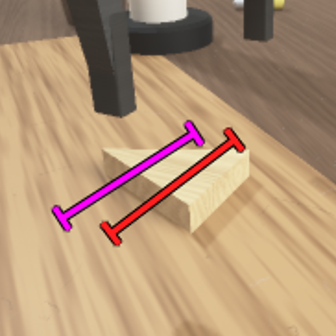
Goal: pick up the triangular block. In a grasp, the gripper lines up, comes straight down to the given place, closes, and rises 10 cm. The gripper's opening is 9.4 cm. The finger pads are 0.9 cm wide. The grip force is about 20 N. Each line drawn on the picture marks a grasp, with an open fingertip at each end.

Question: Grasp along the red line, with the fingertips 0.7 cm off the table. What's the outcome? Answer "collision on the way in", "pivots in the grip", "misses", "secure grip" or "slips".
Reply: secure grip
